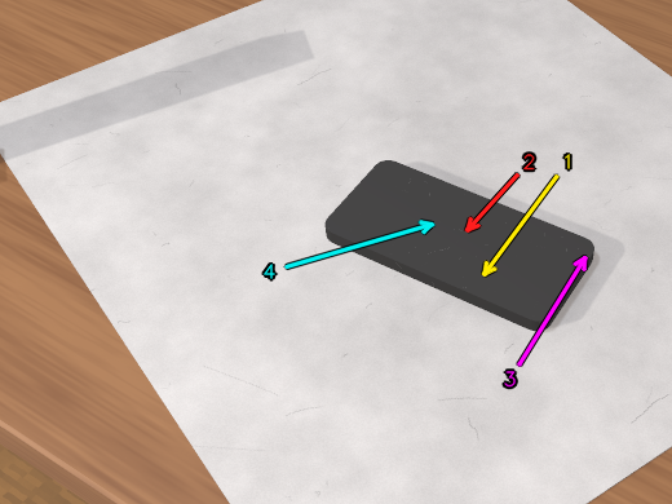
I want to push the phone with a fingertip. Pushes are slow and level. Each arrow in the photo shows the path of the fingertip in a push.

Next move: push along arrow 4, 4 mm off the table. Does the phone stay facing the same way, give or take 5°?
No.

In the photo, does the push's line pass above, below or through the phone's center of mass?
Above it

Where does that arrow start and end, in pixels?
From (286, 266) to (432, 224)
